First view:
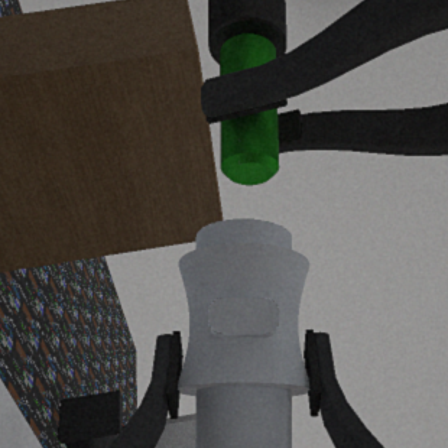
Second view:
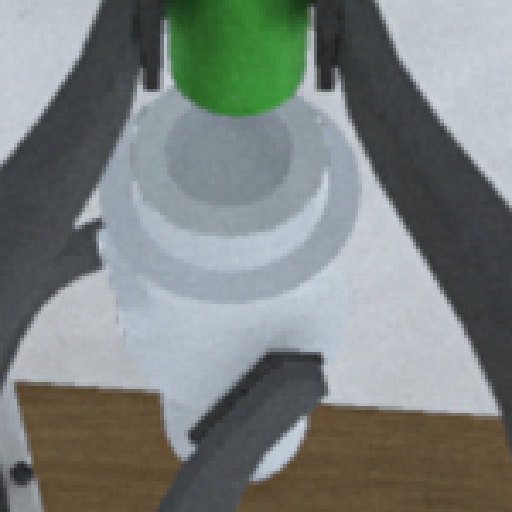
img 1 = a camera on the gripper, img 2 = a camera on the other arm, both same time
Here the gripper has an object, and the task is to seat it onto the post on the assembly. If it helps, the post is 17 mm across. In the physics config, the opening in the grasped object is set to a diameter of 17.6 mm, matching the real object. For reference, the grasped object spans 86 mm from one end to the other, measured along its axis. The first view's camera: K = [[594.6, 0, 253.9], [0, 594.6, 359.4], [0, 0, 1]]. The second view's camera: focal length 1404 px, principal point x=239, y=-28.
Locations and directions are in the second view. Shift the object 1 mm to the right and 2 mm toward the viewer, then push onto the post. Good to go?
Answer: Yes. It's already straight, so go ahead.
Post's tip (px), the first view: x=250, y=174
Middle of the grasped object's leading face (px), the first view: x=244, y=237
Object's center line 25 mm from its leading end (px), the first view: x=244, y=324
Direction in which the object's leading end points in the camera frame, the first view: [0.00, -0.98, 0.17]
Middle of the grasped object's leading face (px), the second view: x=228, y=150
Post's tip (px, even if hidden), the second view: x=237, y=71
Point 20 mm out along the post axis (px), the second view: x=236, y=163
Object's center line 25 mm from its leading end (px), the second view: x=231, y=244
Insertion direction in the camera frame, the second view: [0.01, -0.67, -0.74]
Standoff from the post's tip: 20 mm
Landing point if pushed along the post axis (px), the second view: x=229, y=59
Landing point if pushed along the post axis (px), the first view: x=243, y=173
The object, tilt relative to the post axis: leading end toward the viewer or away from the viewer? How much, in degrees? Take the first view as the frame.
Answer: 1° toward
